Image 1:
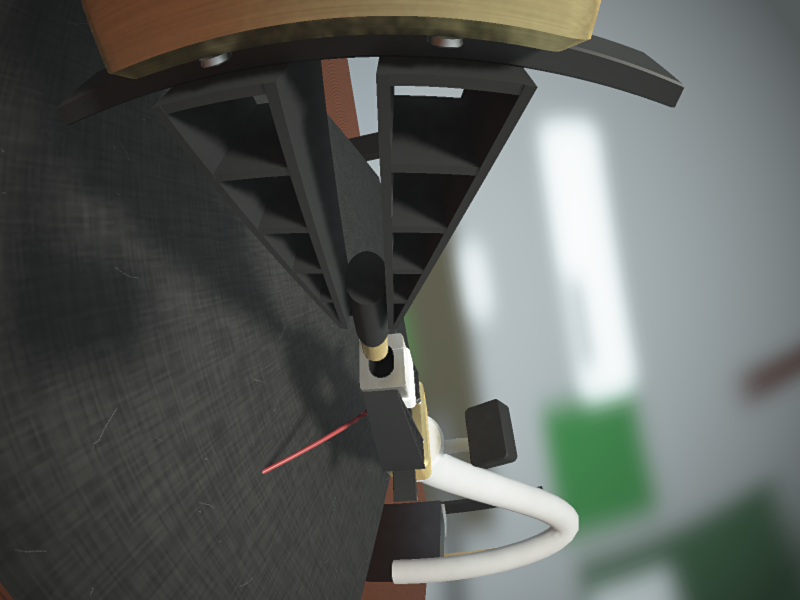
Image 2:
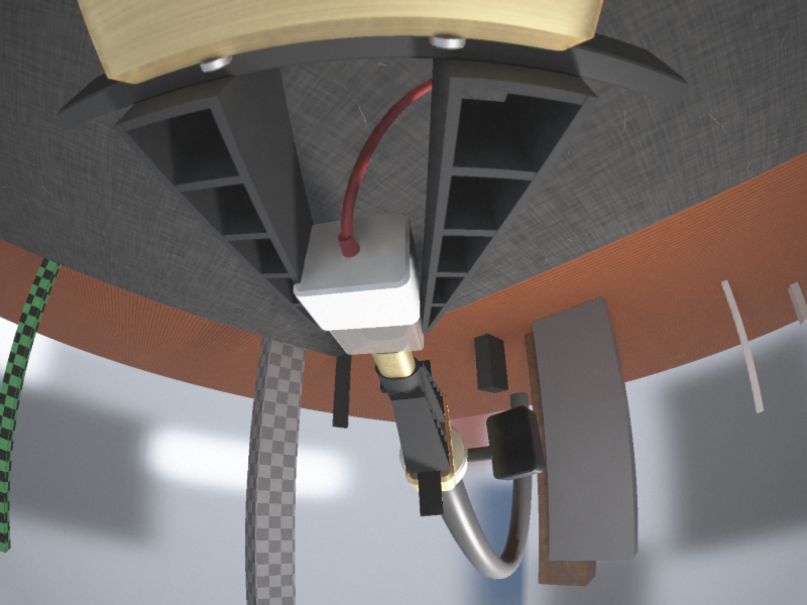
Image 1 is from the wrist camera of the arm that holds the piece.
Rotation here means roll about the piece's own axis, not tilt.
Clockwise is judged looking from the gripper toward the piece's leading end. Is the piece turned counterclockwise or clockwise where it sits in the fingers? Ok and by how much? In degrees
Counterclockwise, 4°
